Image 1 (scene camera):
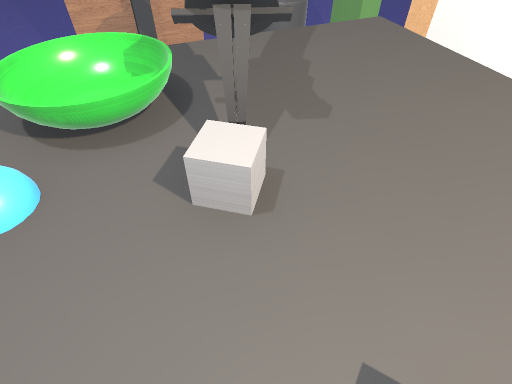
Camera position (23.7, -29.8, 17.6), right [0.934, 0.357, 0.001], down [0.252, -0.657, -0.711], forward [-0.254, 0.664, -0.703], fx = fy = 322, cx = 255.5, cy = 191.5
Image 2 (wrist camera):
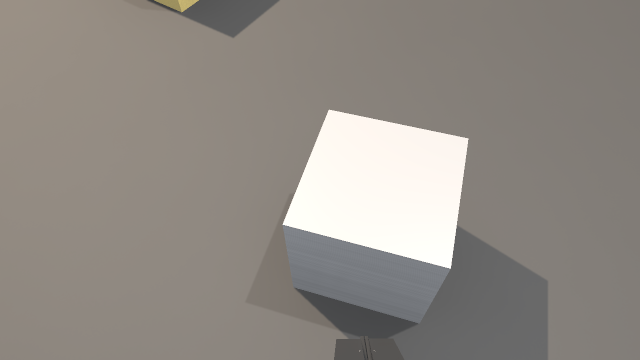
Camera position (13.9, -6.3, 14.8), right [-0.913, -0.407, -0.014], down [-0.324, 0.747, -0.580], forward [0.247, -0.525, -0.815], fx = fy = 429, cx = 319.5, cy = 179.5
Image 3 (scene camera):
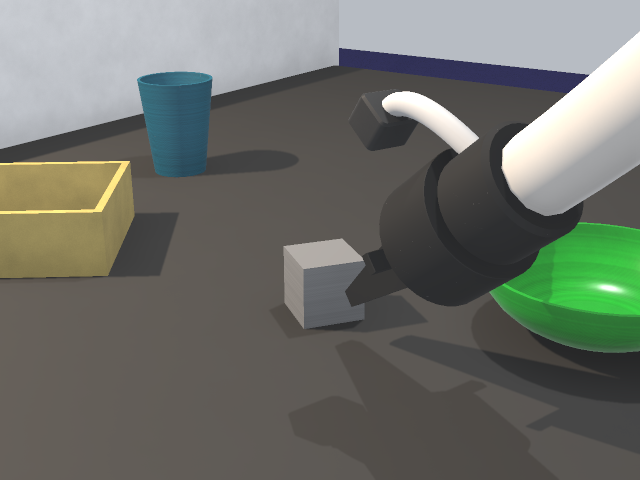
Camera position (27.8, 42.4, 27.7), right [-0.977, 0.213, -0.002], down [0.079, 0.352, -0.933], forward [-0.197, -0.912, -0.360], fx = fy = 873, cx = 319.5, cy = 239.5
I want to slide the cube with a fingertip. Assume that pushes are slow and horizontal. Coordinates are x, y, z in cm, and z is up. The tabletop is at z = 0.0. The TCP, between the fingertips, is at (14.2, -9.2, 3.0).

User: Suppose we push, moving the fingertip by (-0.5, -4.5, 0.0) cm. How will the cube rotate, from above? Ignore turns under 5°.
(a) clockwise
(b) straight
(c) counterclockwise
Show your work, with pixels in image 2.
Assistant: The push goes from (363, 354) to (429, 223).
In image 2, it goes mostly up.
The center of mass is at (374, 218). Projected to the push's height, it's at (376, 206).
The push's line passes right of the center of mass.
Pushing up, right of the center of mass, turns it counterclockwise.
Answer: c
